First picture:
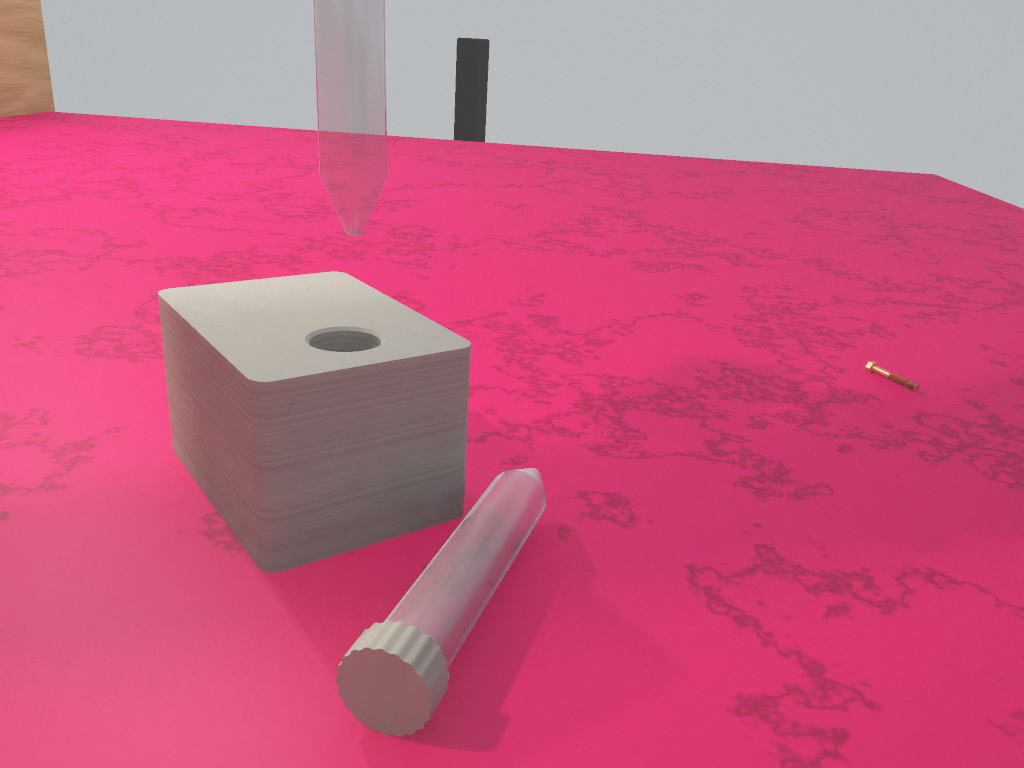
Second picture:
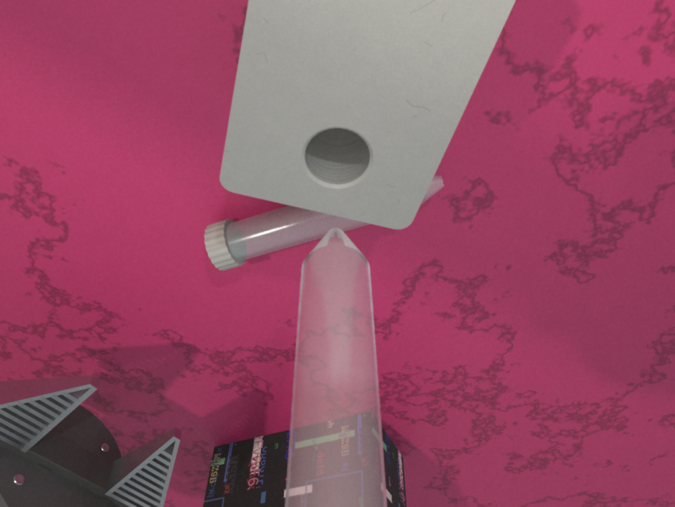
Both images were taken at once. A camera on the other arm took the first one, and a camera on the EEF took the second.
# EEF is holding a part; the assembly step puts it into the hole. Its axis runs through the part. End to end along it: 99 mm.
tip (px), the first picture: [355, 234]
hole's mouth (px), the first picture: [345, 338]
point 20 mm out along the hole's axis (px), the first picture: [344, 265]
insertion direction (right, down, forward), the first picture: [-0.06, 0.93, 0.37]
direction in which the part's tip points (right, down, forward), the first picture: [-0.03, 0.94, 0.33]
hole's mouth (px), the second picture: [337, 159]
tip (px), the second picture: [335, 234]
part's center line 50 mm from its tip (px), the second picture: [335, 393]
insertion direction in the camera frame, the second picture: [0.02, -0.67, 0.74]
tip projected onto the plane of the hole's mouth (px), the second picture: [337, 171]
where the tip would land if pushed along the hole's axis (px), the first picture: [356, 342]

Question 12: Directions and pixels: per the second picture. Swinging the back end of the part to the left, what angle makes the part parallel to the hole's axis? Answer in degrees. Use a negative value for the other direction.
1

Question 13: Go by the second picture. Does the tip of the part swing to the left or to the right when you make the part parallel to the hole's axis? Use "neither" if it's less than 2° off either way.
neither

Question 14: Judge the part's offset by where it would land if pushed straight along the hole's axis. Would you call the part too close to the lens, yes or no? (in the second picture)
No

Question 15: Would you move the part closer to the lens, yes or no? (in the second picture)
Yes

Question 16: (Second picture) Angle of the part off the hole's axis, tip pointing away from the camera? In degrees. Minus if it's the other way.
3

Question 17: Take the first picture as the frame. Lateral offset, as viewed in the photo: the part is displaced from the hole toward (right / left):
Right
